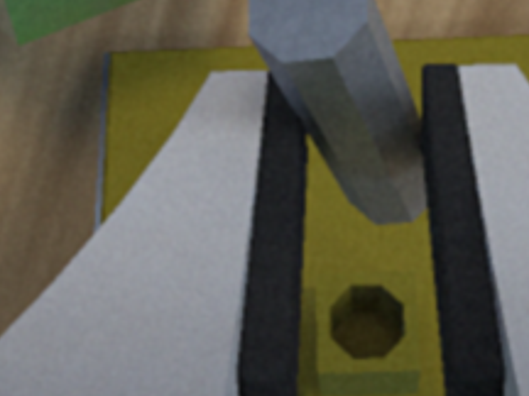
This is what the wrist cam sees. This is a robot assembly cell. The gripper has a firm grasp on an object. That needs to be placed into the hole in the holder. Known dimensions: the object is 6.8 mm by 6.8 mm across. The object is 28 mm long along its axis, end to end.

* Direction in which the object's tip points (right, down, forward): [0.24, 0.42, 0.88]
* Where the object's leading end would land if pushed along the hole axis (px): [388, 315]
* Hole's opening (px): [367, 321]
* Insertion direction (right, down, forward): [0.06, 0.42, 0.90]
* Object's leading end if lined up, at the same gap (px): [363, 188]
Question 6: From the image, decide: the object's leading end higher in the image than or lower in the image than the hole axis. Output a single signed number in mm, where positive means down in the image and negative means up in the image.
-0.6
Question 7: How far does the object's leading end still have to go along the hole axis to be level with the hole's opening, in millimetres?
Can't tell exactly when looking along the axis: about 35 to 49 mm. A side view would help.
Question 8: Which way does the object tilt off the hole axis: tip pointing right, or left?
Right
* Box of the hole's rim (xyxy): [329, 284, 405, 359]
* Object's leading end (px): [392, 181]
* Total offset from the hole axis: 2.3 mm
